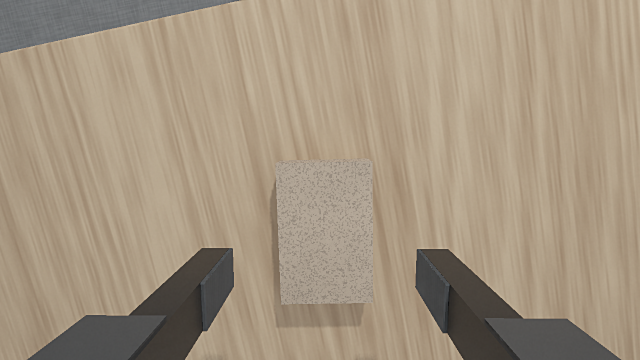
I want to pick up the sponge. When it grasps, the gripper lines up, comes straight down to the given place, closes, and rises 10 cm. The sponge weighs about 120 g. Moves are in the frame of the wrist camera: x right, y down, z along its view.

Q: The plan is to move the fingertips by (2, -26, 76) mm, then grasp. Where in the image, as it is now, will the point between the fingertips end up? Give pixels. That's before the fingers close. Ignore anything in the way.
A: (325, 199)

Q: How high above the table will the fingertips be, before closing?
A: 12 mm

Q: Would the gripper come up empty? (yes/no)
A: no

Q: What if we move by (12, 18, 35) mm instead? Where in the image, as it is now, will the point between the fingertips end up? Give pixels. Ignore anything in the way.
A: (344, 284)

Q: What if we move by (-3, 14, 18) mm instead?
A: (318, 285)

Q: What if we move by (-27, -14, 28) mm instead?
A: (273, 228)

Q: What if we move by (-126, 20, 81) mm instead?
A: (140, 266)

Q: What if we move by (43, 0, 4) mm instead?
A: (416, 265)

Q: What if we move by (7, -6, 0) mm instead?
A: (340, 253)

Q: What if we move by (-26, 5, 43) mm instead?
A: (279, 257)
